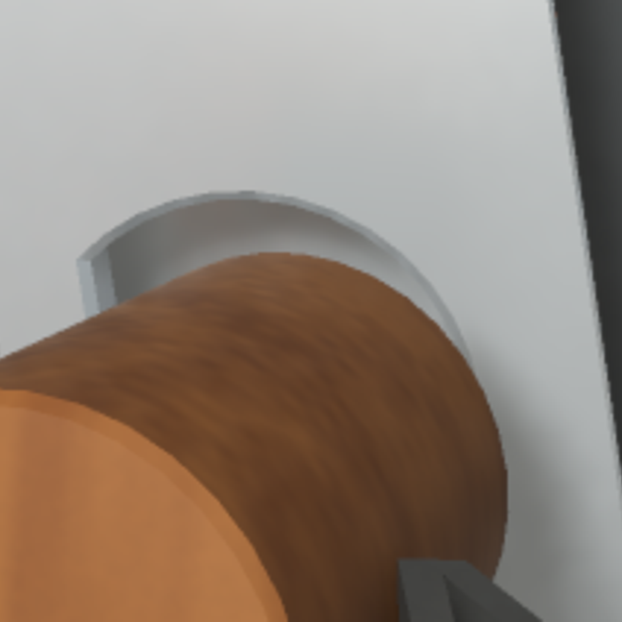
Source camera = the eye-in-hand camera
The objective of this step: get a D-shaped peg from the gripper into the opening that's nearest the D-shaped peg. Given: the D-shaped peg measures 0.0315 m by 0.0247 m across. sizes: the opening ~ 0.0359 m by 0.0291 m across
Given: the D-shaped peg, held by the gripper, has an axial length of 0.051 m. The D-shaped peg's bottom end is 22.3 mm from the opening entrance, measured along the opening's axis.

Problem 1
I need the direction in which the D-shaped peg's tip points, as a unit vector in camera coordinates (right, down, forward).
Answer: [0.34, 0.07, 0.94]

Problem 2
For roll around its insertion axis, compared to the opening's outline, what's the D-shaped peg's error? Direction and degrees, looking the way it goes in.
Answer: Clockwise 10°

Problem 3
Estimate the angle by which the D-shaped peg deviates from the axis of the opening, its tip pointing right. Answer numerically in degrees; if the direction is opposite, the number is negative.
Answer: 13

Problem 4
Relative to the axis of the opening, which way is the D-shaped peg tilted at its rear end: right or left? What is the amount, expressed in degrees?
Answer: Left, 13 degrees

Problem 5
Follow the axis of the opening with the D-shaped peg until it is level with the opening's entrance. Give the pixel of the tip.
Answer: (314, 356)

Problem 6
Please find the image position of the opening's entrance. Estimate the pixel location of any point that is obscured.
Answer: (248, 415)

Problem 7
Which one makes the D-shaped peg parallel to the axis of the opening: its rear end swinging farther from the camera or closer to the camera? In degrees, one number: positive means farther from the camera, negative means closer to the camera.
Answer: 8

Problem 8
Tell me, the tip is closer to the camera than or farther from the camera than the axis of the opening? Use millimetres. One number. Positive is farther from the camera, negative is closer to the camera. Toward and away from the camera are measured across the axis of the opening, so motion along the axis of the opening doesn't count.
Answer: -6.4

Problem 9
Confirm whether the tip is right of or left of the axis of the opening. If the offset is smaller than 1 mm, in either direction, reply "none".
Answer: Right

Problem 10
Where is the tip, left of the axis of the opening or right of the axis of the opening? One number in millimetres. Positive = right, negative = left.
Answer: 4.1

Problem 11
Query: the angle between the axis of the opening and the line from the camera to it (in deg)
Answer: 24 degrees

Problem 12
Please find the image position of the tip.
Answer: (290, 474)
